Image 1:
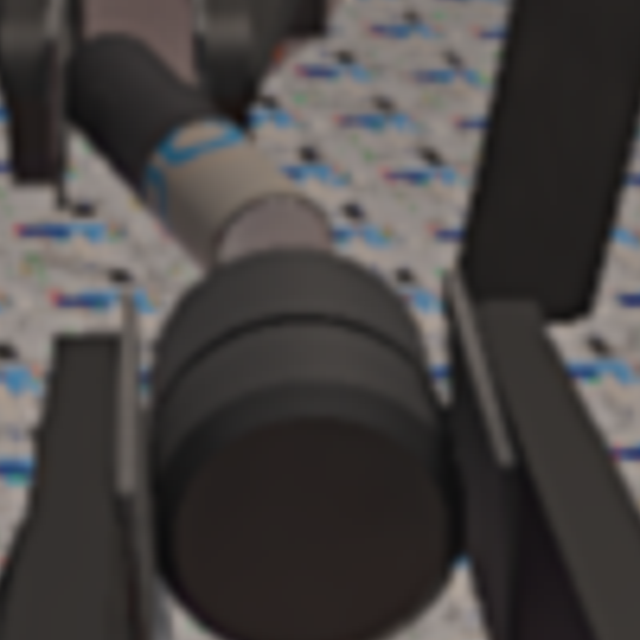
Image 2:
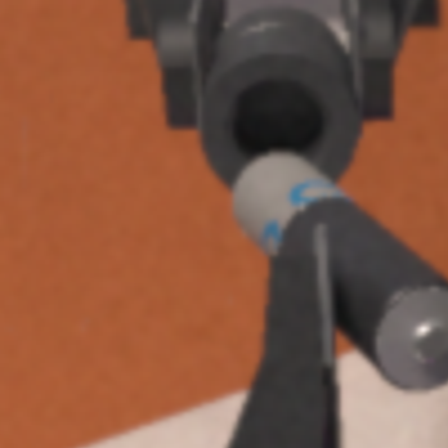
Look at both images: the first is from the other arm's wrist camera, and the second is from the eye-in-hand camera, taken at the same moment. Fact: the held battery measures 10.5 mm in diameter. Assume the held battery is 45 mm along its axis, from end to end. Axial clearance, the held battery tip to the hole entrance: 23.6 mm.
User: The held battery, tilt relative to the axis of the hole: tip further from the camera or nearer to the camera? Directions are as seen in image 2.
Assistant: further
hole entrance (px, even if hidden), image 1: (289, 379)
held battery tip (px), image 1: (275, 256)
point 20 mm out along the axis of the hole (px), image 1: (275, 274)
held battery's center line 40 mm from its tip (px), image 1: (121, 98)
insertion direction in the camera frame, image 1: [0.05, 0.46, -0.88]
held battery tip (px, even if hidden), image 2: (276, 199)
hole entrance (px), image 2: (279, 131)
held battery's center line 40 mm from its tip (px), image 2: (410, 323)
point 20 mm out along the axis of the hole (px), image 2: (278, 188)
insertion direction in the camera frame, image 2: [-0.05, -0.45, 0.89]
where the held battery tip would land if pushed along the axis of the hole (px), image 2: (277, 130)
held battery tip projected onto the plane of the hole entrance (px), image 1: (292, 377)
